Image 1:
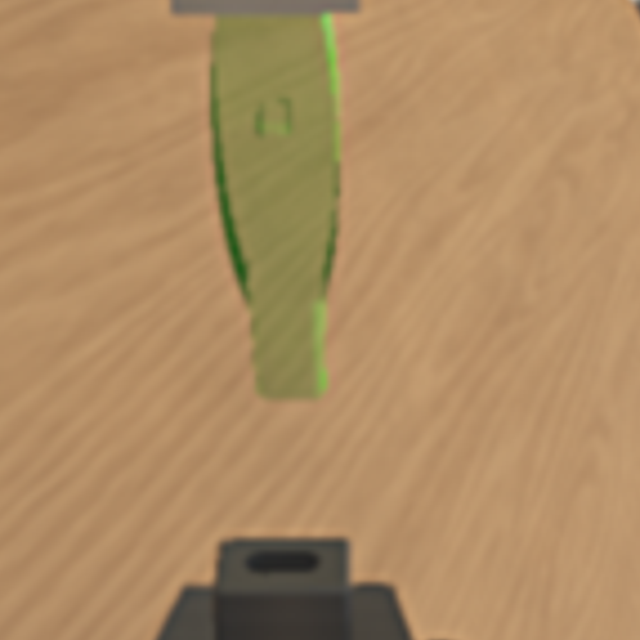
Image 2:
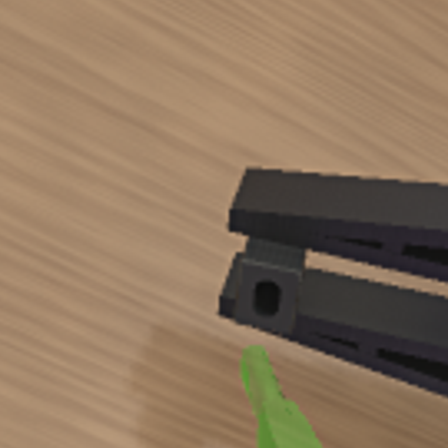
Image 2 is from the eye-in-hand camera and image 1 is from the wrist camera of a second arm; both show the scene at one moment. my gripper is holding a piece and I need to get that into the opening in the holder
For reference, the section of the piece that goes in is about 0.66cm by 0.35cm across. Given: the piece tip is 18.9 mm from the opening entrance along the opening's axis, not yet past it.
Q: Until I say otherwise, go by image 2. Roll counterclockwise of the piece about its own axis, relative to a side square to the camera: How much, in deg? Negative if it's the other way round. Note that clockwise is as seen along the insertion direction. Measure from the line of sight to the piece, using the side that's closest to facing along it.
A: -22.3

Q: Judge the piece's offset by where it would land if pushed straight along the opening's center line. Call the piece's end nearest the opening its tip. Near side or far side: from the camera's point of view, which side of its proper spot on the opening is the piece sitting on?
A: Near side

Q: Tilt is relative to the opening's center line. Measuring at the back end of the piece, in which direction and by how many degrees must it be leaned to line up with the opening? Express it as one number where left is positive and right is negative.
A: +21.9°
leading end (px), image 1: (290, 387)
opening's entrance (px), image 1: (282, 562)
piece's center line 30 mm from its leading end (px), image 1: (276, 132)
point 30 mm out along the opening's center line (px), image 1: (272, 277)
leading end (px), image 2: (251, 360)
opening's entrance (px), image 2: (266, 299)
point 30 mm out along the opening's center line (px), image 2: (240, 413)
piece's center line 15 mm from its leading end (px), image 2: (276, 426)
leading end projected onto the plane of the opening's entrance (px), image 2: (267, 292)
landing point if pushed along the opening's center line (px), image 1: (296, 561)
